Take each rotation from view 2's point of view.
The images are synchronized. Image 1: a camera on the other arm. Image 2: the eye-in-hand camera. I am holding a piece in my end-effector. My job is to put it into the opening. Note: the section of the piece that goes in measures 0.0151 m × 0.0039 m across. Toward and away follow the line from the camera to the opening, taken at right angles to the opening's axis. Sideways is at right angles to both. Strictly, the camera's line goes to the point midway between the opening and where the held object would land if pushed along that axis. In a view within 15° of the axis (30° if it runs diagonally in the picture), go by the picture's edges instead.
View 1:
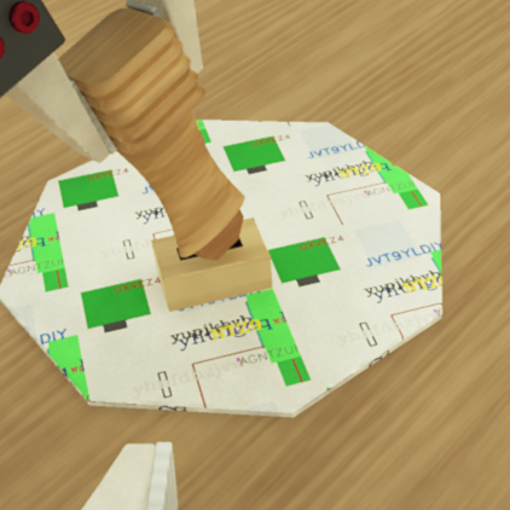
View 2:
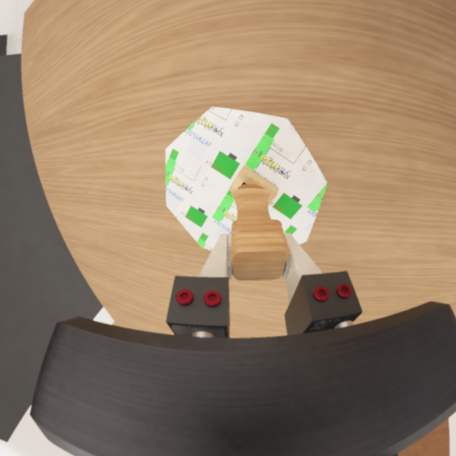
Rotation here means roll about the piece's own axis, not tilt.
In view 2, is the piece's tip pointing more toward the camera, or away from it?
away
